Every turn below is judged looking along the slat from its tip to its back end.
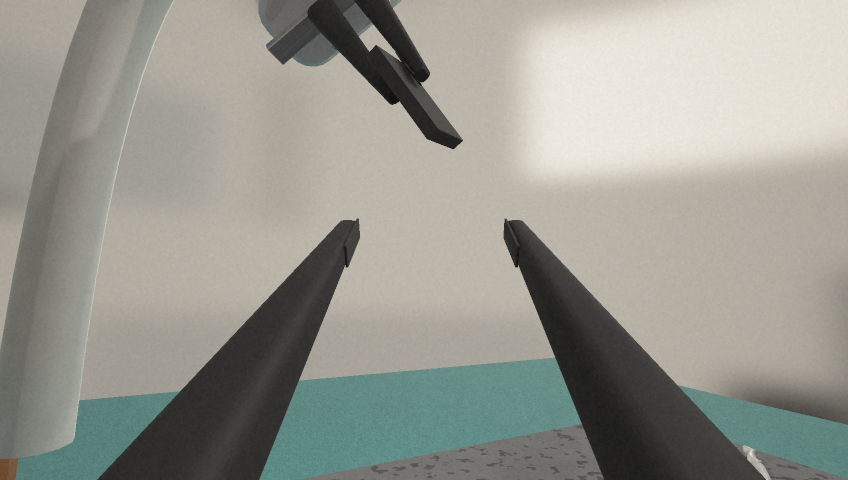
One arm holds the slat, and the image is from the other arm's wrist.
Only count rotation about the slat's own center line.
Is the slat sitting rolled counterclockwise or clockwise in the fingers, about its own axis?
Counterclockwise
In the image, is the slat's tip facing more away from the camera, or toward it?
Toward
